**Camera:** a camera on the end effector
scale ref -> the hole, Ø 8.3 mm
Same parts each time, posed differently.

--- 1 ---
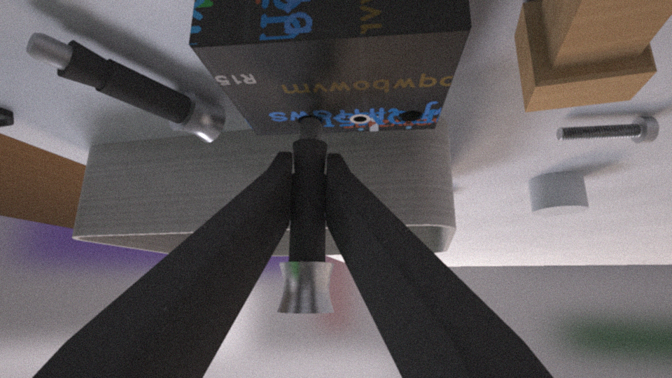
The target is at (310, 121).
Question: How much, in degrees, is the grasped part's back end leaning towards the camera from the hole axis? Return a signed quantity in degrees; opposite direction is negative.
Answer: 0

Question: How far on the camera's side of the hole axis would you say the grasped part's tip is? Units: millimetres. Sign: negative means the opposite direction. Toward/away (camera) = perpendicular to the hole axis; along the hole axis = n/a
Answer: 0

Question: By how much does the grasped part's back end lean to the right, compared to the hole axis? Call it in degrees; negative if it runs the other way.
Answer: 0

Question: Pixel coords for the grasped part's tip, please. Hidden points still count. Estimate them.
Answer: (310, 121)

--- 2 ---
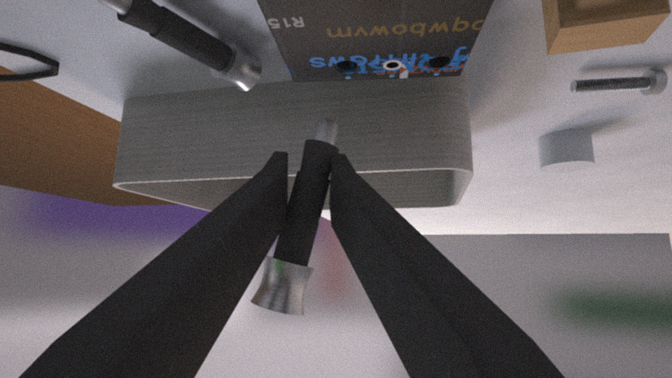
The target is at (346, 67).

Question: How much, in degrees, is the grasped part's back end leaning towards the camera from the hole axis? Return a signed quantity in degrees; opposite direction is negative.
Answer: 0

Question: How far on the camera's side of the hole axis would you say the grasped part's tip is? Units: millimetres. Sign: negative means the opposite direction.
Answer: 7

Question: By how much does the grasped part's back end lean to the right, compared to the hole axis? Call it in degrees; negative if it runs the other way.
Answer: -14

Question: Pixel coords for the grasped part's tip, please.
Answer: (328, 122)

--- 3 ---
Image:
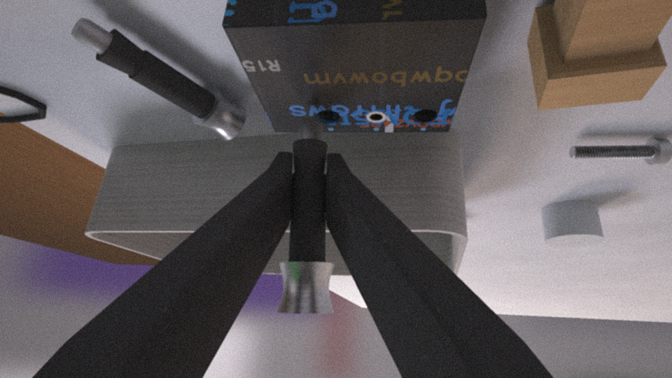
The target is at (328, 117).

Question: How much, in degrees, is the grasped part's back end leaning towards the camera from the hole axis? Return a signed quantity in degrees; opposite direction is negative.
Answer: -6

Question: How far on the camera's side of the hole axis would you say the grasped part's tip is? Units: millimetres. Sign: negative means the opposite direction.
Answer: 3

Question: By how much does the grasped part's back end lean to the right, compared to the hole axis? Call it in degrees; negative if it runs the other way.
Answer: 4

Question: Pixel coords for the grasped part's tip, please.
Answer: (310, 121)

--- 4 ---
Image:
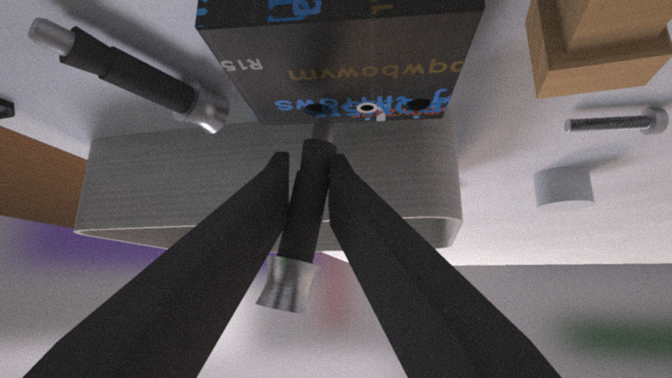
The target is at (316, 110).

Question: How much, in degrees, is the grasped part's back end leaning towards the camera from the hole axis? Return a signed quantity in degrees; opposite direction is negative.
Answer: 1

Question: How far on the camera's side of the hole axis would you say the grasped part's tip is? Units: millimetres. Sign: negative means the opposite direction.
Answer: -3

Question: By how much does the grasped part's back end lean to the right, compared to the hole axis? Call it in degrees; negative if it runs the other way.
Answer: -11

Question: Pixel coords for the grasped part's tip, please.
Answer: (325, 123)

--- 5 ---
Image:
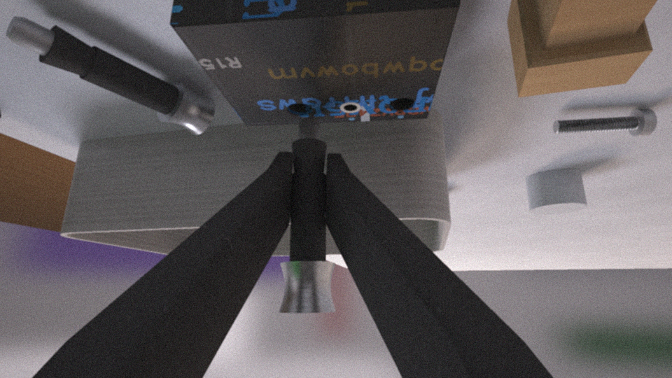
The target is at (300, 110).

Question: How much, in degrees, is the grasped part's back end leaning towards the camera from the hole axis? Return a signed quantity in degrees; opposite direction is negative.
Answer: 0

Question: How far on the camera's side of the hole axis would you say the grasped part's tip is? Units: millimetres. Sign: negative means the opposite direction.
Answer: -4

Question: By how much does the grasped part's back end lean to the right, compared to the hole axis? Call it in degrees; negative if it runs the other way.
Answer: 1

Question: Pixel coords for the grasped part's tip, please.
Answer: (309, 121)

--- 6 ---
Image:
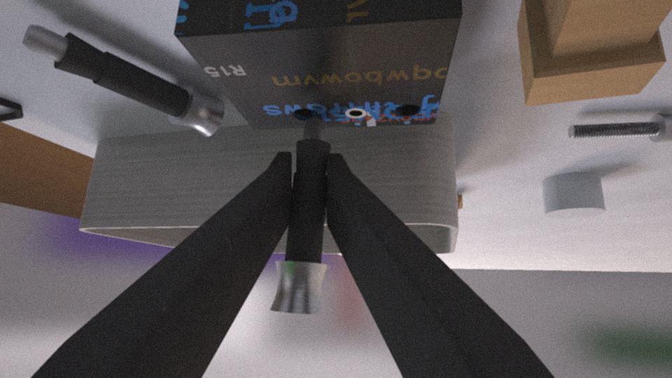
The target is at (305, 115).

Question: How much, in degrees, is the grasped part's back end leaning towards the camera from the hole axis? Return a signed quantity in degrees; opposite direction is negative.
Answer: 0

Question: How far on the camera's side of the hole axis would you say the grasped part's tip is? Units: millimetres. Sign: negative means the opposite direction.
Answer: -2

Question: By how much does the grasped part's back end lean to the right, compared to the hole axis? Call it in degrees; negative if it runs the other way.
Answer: -2

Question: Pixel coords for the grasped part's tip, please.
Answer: (315, 121)
